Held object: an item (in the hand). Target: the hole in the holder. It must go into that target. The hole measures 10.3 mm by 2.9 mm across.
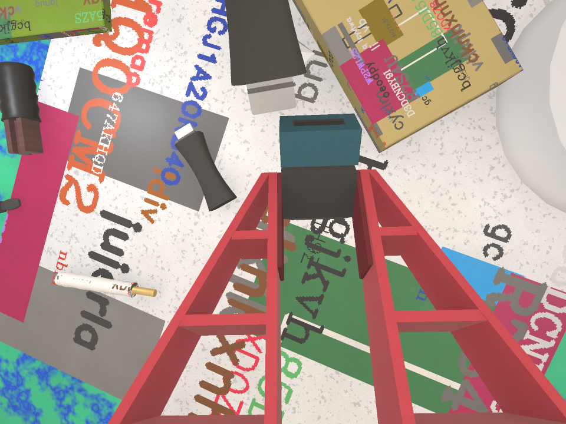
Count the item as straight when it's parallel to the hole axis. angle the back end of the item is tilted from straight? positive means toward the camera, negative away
-6.3°
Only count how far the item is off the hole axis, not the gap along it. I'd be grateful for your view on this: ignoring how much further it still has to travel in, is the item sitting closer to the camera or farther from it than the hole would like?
farther
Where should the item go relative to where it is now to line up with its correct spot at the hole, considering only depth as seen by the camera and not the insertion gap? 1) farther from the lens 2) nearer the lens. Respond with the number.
2
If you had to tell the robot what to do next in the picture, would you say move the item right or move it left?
I'd say move it right.
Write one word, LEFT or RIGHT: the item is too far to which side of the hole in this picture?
LEFT
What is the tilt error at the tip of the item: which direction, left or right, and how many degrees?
Right, 6.6°
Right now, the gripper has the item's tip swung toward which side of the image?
Right
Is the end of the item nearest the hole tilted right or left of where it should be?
right
